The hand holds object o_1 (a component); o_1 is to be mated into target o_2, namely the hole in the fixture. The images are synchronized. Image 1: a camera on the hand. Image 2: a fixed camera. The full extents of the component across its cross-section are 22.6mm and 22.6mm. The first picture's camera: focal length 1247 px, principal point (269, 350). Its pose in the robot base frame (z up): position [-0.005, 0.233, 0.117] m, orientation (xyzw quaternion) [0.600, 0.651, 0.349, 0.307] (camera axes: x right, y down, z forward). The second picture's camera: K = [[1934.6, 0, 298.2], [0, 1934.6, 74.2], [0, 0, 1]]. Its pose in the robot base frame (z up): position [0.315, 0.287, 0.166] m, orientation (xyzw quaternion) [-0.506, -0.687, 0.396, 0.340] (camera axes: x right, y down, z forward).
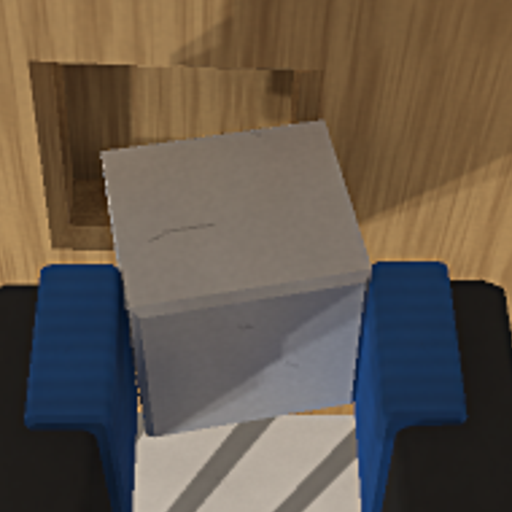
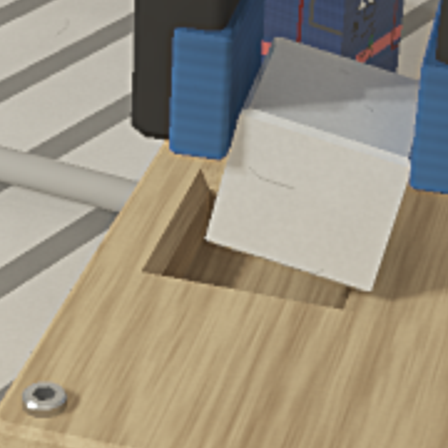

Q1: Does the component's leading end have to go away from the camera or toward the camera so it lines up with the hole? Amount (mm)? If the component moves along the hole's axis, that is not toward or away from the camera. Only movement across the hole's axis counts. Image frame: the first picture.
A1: 1.9 mm toward
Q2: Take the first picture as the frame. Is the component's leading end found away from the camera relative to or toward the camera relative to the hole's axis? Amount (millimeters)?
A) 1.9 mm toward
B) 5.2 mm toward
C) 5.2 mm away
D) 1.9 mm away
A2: D
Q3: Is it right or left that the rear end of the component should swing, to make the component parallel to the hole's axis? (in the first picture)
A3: Left
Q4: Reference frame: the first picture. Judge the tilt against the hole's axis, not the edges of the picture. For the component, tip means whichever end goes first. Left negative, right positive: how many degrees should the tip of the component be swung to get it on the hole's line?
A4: 11°
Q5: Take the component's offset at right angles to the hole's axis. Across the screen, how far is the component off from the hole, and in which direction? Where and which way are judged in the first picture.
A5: 4.2 mm to the right
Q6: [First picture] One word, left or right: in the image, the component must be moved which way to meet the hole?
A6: left
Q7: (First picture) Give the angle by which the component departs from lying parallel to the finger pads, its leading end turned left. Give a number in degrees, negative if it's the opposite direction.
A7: 11
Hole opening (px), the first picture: (176, 167)
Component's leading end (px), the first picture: (215, 204)
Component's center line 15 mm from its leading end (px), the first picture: (241, 315)
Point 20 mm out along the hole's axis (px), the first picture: (172, 317)
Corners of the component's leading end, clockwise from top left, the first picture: (108, 150), (314, 120), (307, 251), (126, 279)
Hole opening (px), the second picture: (273, 236)
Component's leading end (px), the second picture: (301, 226)
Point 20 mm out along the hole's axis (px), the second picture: (282, 108)
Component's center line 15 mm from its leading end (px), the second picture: (329, 134)
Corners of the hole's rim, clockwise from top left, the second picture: (210, 177), (379, 207), (343, 301), (159, 266)
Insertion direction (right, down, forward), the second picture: [-0.07, 0.89, 0.46]
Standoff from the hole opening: 3.6 mm
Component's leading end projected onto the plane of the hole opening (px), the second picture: (299, 248)
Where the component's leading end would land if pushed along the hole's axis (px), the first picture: (215, 180)
